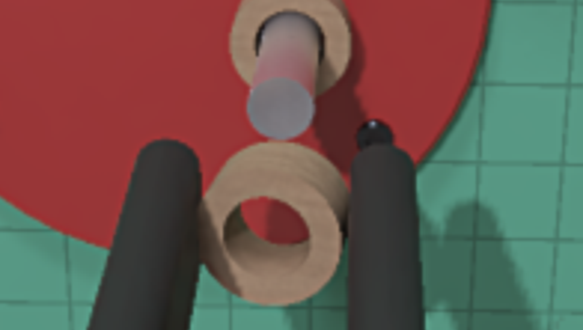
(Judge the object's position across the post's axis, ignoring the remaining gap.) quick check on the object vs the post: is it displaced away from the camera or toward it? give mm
away from the camera, 7.8 mm
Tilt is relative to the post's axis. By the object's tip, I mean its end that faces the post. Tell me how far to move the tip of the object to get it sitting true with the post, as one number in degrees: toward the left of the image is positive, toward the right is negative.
8.7°
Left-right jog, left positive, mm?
1.8 mm
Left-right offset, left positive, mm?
-1.8 mm
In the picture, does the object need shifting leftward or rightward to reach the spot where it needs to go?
It needs shifting leftward.
